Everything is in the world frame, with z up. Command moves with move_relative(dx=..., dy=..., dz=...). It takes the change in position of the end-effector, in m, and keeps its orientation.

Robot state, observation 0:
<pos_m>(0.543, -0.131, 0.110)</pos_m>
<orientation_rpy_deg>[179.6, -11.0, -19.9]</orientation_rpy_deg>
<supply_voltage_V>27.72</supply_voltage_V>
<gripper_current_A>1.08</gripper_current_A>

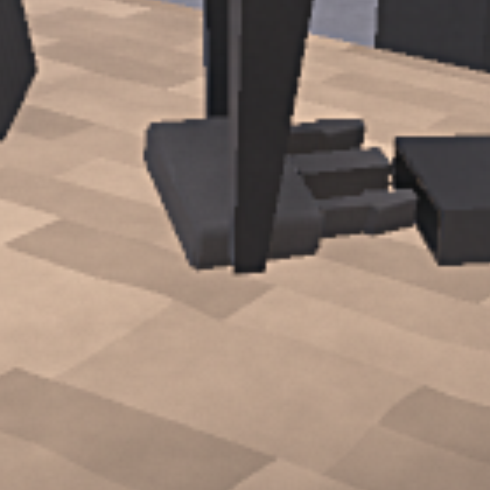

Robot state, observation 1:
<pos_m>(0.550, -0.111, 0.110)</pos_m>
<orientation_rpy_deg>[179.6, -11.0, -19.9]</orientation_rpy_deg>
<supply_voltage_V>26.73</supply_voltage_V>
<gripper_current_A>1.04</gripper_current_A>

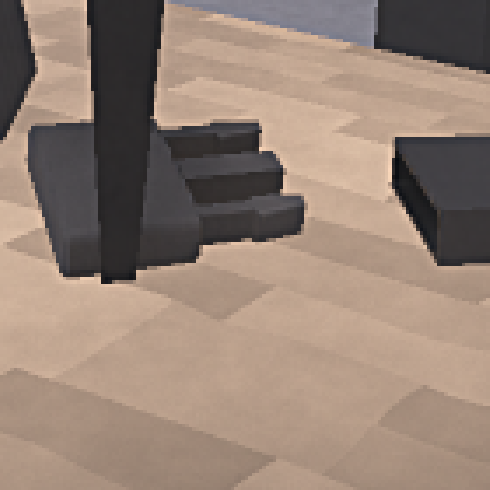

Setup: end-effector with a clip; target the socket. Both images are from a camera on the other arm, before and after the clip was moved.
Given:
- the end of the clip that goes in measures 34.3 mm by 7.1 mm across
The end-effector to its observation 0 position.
move_relative(dx=-0.007, dy=-0.020, dz=0.000)
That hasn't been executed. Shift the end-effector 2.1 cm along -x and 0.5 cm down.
move_relative(dx=-0.021, dy=0.000, dz=-0.005)
